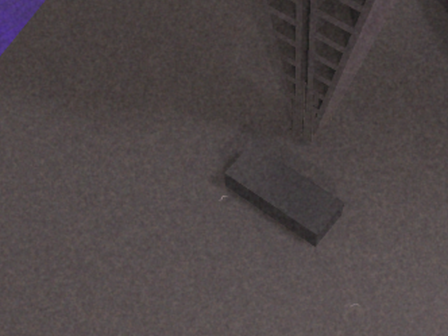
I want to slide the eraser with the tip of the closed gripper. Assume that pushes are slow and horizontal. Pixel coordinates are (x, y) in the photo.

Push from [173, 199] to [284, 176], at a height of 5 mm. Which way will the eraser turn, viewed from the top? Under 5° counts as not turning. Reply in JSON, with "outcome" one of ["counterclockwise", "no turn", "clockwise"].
{"outcome": "clockwise"}
